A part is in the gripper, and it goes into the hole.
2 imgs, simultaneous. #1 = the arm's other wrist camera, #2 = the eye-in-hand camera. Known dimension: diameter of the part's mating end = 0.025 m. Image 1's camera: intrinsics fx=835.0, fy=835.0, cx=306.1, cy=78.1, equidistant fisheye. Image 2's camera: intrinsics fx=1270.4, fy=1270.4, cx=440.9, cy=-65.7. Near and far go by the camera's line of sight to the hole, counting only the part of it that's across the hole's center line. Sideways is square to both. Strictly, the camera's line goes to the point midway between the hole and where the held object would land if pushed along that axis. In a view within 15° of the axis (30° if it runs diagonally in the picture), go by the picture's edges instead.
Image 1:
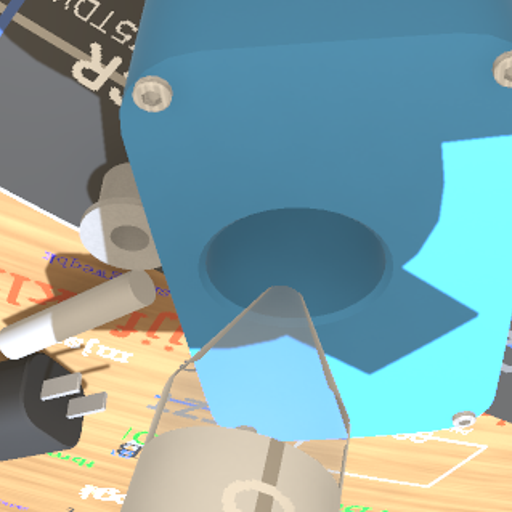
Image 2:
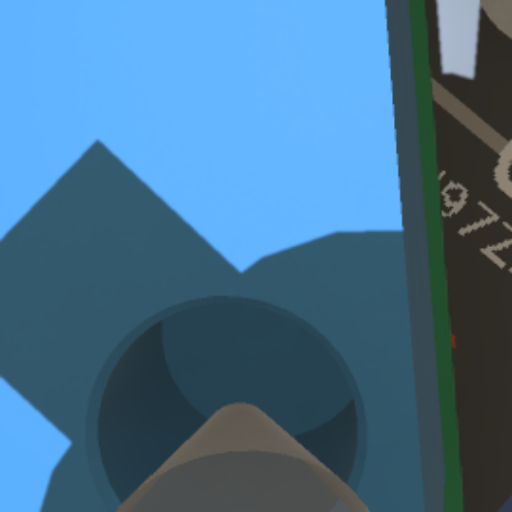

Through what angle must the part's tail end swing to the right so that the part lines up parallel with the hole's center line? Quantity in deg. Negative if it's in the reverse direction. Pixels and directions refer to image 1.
10

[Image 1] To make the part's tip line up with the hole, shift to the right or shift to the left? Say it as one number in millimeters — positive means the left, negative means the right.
-1.9

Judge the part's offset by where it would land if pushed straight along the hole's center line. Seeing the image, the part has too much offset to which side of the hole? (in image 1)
The left

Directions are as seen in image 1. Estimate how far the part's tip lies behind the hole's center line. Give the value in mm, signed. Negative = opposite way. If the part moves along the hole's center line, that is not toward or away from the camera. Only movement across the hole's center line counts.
2.1

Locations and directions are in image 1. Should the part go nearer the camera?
Yes
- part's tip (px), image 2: (238, 431)
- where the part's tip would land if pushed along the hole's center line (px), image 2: (244, 416)
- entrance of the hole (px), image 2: (225, 435)
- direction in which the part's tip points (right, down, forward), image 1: [0.14, -0.49, 0.86]
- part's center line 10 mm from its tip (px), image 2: (238, 492)
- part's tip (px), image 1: (283, 300)
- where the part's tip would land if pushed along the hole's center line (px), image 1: (283, 281)

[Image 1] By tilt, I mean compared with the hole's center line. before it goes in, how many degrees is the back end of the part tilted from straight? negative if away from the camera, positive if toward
+9°

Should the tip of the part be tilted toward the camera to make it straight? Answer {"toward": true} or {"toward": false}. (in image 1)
{"toward": true}
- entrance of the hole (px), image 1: (295, 272)
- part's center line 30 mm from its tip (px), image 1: (243, 464)
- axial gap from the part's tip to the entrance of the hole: 3.6 mm

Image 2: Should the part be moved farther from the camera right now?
Yes

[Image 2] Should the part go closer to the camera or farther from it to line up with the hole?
Farther

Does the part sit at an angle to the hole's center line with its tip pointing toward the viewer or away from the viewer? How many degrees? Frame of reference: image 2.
toward, 5 degrees

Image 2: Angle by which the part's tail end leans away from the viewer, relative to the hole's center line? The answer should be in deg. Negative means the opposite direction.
5
